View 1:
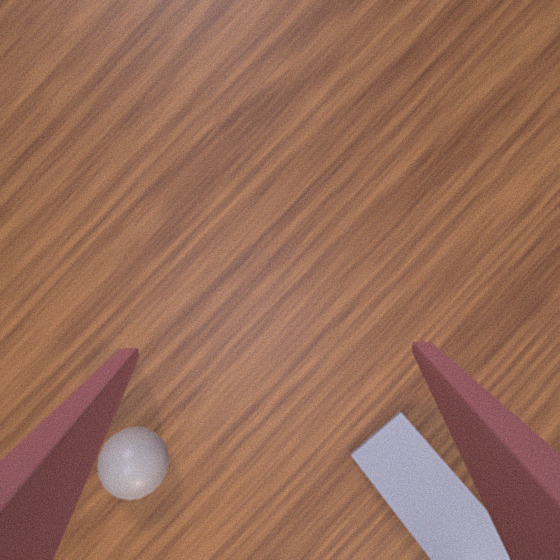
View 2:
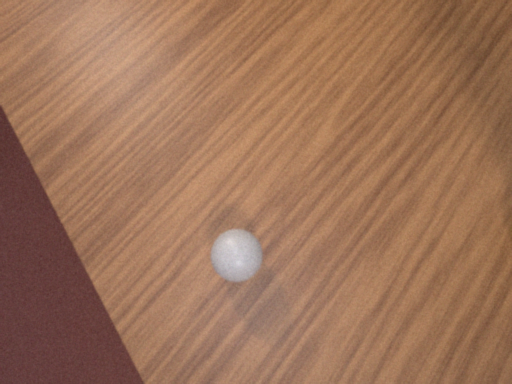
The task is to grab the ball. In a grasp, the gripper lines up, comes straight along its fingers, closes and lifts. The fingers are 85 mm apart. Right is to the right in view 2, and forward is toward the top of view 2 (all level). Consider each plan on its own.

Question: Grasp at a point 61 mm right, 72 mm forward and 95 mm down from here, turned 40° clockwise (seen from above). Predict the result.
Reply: It slips out as the fingers close.

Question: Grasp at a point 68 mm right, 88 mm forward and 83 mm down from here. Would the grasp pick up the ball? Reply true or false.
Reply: false

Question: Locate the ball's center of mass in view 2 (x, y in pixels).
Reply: [236, 255]

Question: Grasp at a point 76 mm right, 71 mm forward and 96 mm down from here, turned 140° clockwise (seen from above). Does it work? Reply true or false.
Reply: false

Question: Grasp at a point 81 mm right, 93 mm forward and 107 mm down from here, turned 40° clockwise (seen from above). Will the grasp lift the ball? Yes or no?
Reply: No

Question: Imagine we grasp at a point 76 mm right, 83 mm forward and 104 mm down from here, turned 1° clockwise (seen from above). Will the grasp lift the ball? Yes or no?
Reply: Yes

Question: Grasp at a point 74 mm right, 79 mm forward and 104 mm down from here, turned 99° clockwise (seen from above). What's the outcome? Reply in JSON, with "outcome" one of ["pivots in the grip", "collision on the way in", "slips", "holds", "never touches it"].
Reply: {"outcome": "holds"}

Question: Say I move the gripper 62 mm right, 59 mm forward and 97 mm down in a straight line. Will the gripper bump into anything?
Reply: No.

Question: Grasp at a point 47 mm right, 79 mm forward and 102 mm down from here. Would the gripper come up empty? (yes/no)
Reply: no

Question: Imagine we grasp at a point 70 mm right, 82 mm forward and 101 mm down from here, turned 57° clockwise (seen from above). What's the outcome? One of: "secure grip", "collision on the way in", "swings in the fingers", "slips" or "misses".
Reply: secure grip

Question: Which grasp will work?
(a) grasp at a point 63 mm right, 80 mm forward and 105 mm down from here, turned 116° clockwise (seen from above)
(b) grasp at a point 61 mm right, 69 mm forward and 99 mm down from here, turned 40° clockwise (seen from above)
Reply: (a)

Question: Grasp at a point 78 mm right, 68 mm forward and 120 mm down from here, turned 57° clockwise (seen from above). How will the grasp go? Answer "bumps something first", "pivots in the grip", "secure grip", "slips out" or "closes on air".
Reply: secure grip
